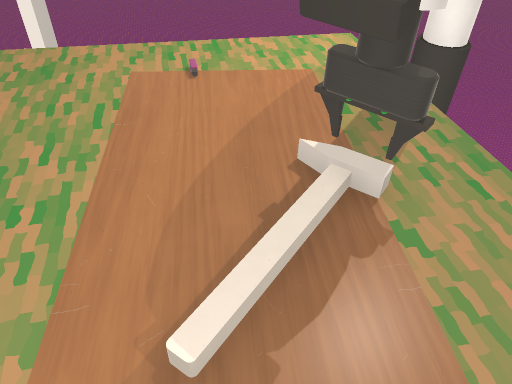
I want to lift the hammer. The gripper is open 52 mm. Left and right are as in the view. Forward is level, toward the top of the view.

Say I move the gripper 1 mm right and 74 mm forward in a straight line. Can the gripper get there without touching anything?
Yes.
